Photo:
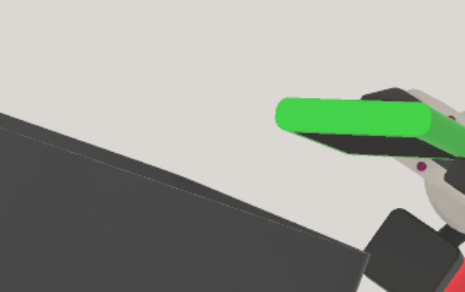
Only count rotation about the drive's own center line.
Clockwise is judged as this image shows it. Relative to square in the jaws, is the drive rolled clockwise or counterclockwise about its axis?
Counterclockwise
